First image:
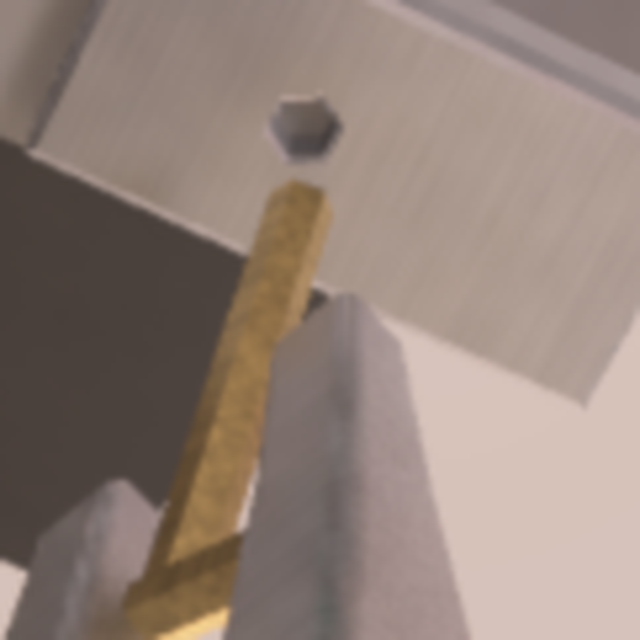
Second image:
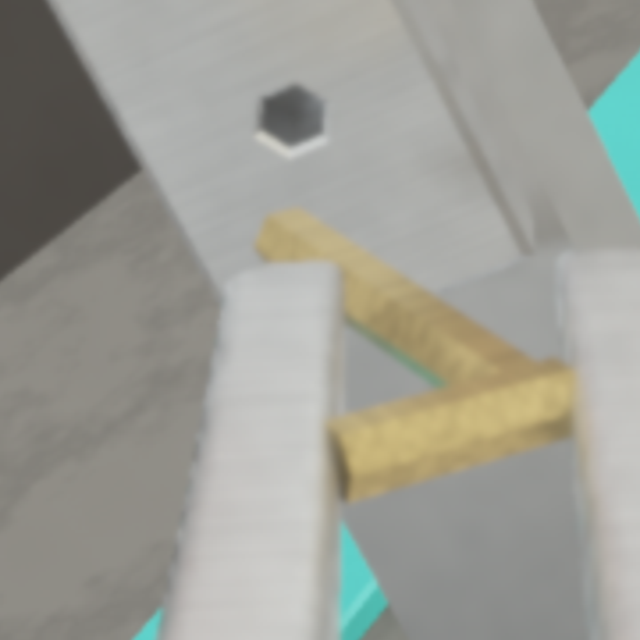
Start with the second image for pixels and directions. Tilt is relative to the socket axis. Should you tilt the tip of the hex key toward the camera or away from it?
toward
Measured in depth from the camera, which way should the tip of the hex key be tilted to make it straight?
Toward the camera
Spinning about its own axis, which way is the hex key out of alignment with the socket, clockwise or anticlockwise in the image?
It's out clockwise.
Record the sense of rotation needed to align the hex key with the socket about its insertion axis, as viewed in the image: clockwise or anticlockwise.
anticlockwise
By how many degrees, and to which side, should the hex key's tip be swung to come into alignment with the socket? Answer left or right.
25 degrees, right
